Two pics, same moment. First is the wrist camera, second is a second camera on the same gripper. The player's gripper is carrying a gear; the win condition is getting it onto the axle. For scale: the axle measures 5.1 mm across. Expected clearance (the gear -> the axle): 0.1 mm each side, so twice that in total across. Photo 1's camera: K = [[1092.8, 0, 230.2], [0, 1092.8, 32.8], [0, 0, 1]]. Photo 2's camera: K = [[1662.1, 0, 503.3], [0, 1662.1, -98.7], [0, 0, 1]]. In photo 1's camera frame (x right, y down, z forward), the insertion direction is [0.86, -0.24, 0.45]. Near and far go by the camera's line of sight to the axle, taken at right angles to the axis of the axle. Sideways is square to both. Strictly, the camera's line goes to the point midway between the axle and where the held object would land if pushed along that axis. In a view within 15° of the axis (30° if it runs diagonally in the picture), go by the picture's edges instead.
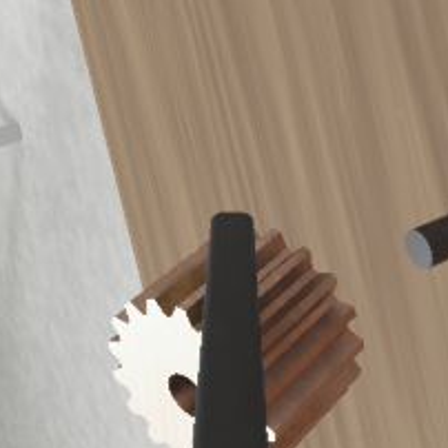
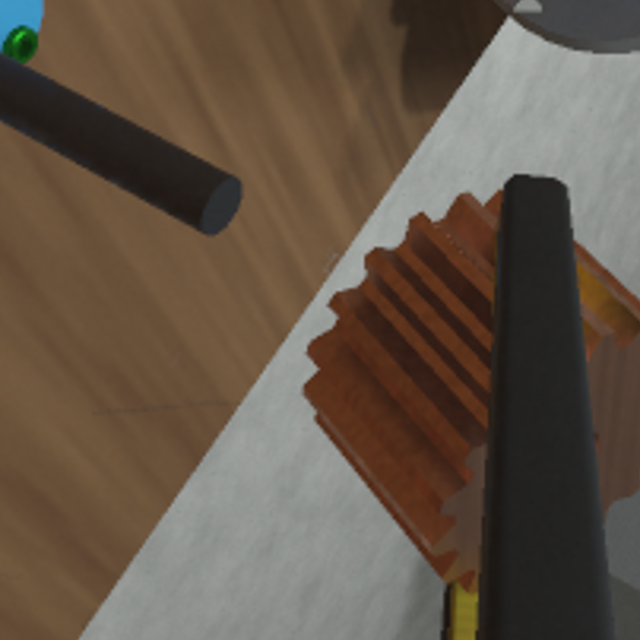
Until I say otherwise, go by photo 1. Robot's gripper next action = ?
Tilt the gear's back end 14.7 degrees toward the top of the picture and 14.6 degrees away from the viewer, pivoting on its leading end. Then push it straight on.
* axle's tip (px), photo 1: x=418, y=249
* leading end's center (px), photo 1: x=279, y=311
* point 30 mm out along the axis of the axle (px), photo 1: x=205, y=340
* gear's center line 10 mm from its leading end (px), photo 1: x=224, y=361
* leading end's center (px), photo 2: x=432, y=315
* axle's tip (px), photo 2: x=222, y=206
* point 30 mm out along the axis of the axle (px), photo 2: x=542, y=380
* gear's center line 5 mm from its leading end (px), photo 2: x=471, y=357
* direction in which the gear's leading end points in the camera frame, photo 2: [-0.60, -0.46, 0.65]
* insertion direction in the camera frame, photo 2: [-0.84, -0.35, 0.41]
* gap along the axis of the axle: 20.3 mm
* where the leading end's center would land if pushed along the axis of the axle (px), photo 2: x=222, y=201
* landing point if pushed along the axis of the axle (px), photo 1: x=417, y=252
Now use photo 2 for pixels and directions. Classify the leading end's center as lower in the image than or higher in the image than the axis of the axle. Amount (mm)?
higher, 0.4 mm
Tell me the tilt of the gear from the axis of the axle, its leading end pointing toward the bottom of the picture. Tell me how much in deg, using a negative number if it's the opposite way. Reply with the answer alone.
-15.4
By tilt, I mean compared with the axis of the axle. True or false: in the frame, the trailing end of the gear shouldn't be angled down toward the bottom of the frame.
True
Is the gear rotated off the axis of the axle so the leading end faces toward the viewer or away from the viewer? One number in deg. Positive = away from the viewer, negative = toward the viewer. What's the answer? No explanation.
13.9
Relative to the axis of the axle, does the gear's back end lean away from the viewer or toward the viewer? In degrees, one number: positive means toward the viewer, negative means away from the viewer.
13.9
